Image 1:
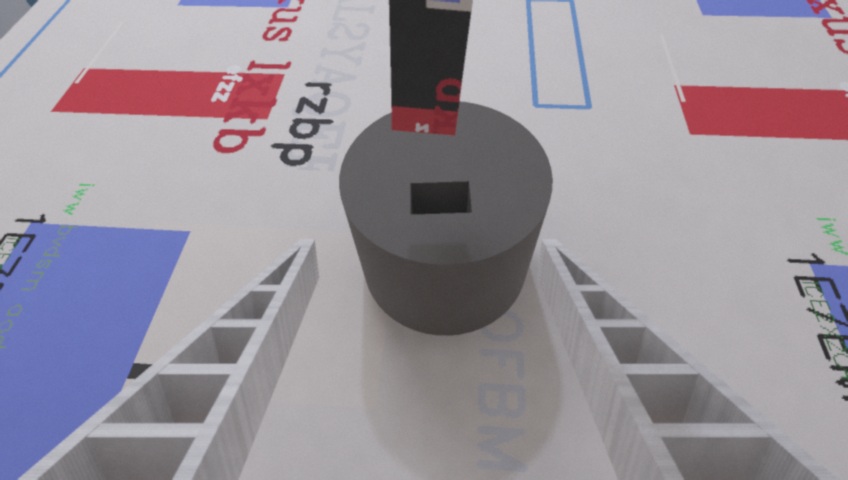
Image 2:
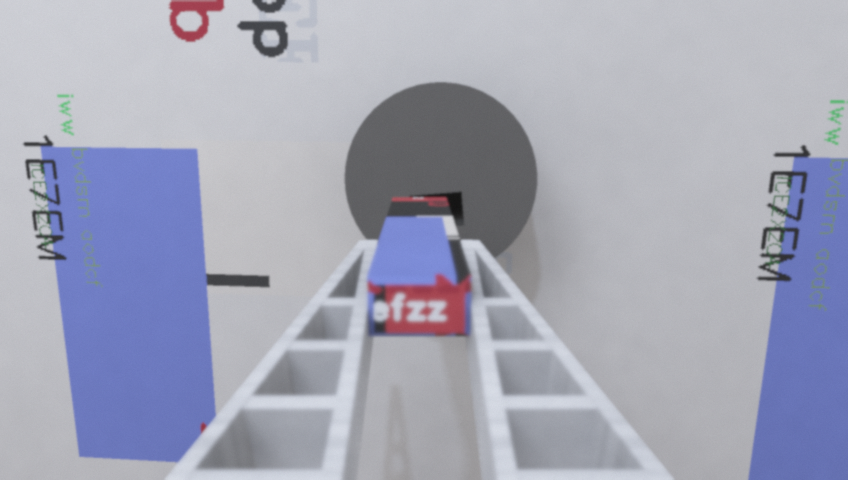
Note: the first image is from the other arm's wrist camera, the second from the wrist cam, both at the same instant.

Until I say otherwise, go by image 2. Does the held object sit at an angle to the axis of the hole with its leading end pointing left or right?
Left

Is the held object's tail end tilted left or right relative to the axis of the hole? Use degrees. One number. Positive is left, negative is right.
-4

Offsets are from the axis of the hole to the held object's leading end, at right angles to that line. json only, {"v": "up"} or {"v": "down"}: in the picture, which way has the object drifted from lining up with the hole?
{"v": "up"}

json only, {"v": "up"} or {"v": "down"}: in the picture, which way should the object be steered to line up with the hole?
{"v": "down"}

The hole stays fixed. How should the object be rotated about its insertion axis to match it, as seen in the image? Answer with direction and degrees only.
counterclockwise 5 degrees

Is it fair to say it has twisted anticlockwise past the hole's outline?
No

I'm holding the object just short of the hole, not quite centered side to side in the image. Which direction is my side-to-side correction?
Rightward.
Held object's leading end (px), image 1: (424, 122)
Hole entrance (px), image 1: (440, 197)
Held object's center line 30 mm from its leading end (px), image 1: (429, 31)
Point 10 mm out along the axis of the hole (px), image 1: (440, 179)
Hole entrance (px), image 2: (436, 210)
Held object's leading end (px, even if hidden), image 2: (419, 212)
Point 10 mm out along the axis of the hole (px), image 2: (435, 214)
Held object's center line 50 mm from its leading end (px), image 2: (419, 243)
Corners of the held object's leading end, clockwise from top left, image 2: (396, 200), (442, 200), (442, 225), (396, 225)
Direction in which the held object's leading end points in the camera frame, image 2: [0.00, -0.20, 0.98]
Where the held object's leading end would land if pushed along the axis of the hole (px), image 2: (425, 200)
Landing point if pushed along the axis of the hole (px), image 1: (427, 187)

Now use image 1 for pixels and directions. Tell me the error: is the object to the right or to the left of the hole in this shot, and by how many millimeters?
To the left, 4.4 millimeters
